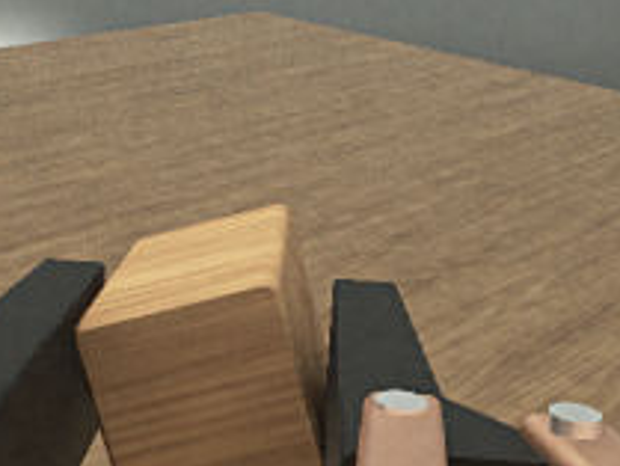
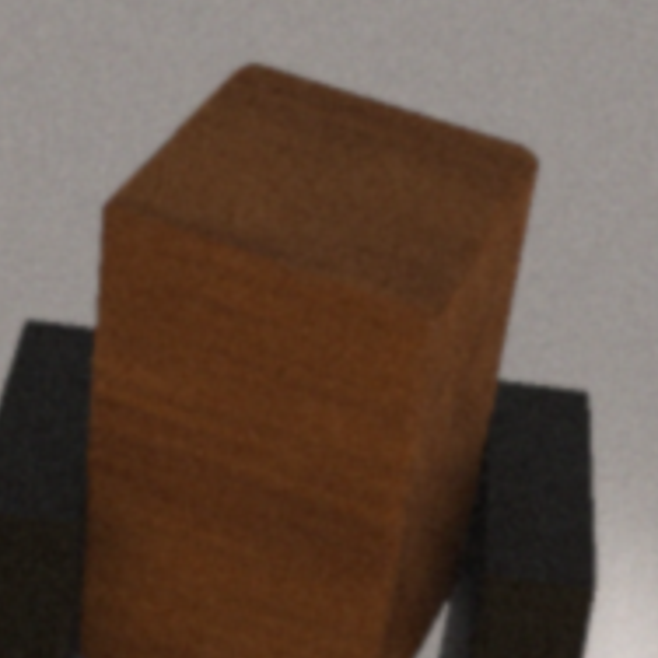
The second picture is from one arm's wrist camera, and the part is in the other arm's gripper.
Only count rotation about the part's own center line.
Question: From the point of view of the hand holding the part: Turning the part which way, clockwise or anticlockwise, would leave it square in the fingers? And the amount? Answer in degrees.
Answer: Clockwise, 18°
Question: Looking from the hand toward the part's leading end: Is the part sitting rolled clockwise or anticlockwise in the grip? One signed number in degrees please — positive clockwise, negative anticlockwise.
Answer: -18
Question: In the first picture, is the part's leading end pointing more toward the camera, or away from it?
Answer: Away
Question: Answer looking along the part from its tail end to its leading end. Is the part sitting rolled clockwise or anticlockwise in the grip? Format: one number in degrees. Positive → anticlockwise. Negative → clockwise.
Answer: +18
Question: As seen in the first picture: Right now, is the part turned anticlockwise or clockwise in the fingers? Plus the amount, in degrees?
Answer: Anticlockwise, 18°
